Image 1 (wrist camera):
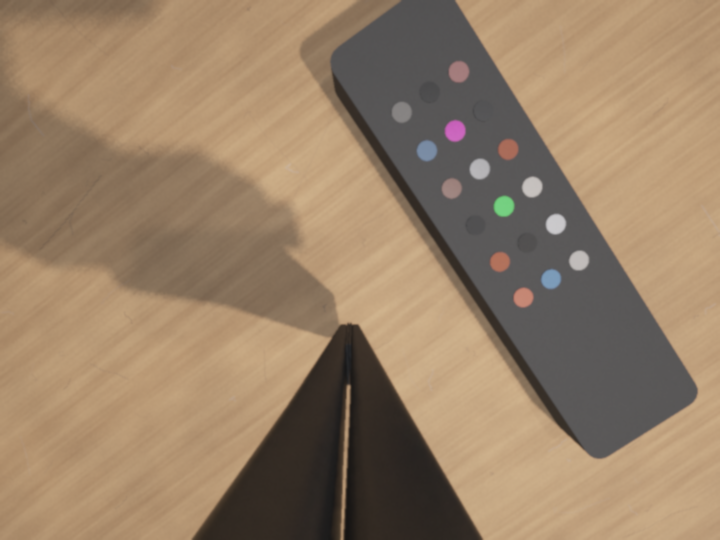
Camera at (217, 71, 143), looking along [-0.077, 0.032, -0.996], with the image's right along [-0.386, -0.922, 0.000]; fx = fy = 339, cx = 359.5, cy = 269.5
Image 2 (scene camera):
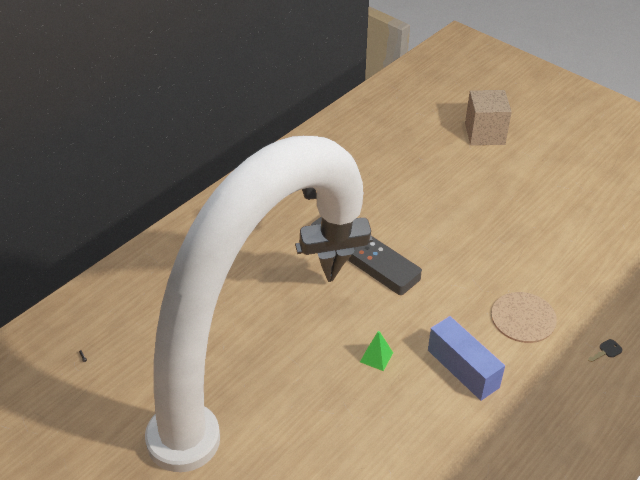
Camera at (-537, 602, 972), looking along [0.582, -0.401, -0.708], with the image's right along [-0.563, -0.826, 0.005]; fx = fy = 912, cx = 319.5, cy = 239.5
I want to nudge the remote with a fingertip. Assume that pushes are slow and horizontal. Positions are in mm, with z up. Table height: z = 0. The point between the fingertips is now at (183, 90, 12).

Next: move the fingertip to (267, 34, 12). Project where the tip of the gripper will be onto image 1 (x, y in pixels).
(400, 79)

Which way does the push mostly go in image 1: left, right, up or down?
up

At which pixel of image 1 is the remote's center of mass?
(509, 234)

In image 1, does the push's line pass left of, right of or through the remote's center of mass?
Left of it

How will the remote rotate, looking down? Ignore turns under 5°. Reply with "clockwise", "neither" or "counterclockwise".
clockwise
